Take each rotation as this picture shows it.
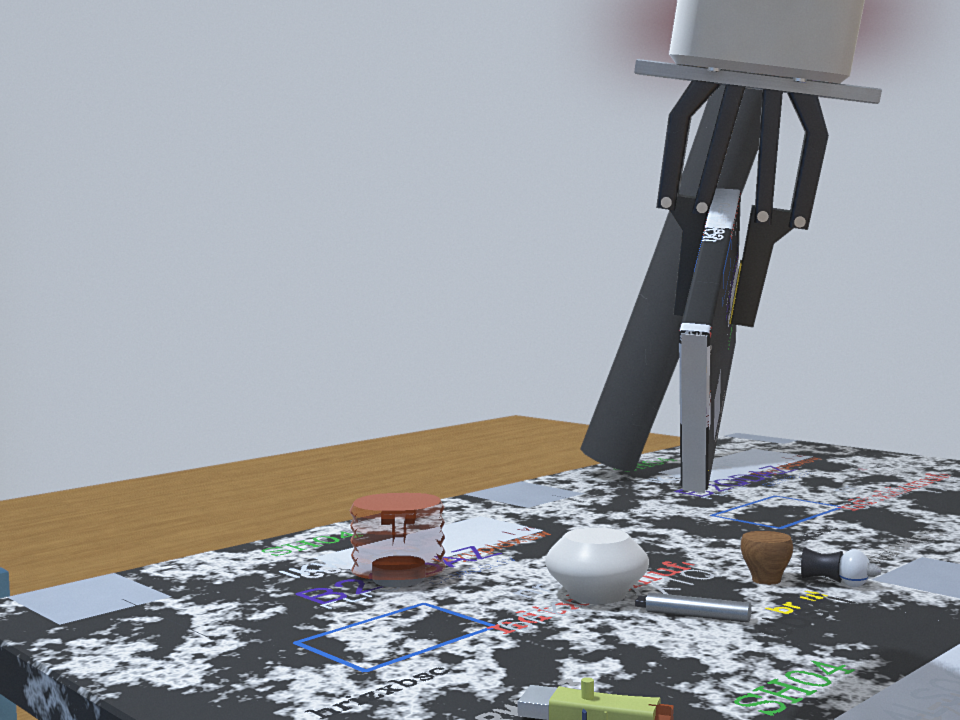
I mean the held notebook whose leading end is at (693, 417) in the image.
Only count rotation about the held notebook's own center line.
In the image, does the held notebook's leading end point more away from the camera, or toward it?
Toward
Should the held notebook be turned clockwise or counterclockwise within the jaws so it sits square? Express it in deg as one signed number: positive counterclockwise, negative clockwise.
-6.8
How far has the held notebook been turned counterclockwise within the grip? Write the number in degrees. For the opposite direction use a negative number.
+6.8
